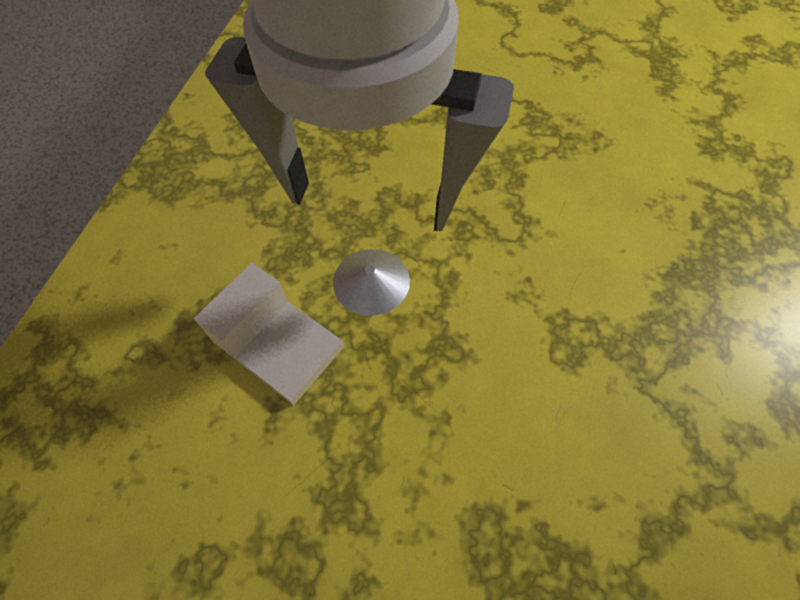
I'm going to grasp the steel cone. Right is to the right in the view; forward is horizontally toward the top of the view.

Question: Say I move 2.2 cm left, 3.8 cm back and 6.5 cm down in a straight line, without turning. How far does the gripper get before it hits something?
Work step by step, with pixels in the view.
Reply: Path of the gripper's tip: (369, 206) to (341, 310)
Height above the table: 8.3 cm to 1.8 cm
After 5.7 cm, a finger hits the stepped plastic block at (276, 280).
Answer: About 5.7 cm
